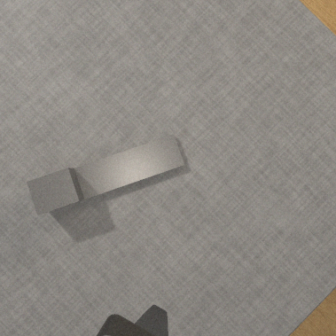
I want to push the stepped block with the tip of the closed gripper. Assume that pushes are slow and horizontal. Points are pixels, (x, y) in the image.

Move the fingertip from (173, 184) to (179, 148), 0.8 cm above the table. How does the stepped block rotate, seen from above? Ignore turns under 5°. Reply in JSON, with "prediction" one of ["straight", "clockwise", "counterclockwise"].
{"prediction": "counterclockwise"}
